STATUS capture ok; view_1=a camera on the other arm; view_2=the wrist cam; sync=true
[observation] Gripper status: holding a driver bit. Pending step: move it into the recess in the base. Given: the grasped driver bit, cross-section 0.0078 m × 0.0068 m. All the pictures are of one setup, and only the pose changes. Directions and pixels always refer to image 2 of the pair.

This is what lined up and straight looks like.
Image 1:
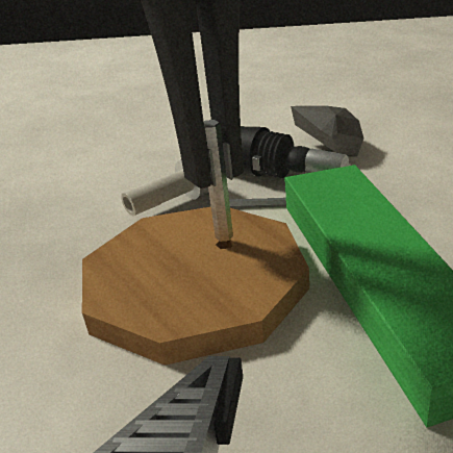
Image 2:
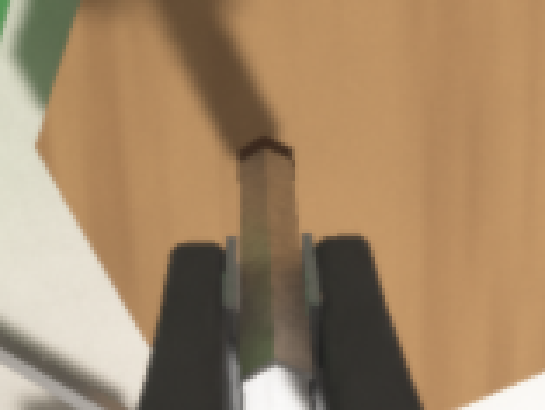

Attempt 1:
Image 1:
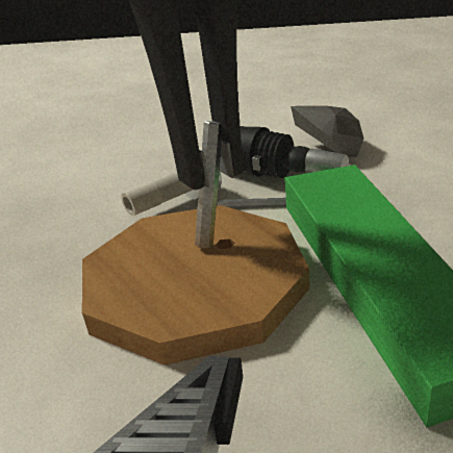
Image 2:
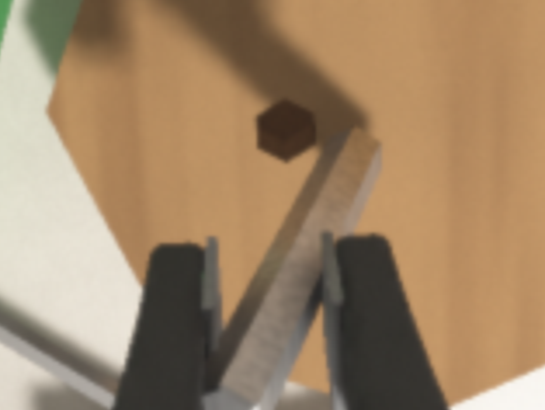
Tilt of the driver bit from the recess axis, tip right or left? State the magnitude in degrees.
19° right

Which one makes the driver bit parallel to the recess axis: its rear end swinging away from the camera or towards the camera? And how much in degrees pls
6° towards

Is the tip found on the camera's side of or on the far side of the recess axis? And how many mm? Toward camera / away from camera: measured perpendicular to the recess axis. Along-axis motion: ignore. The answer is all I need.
4.1 mm to the far side
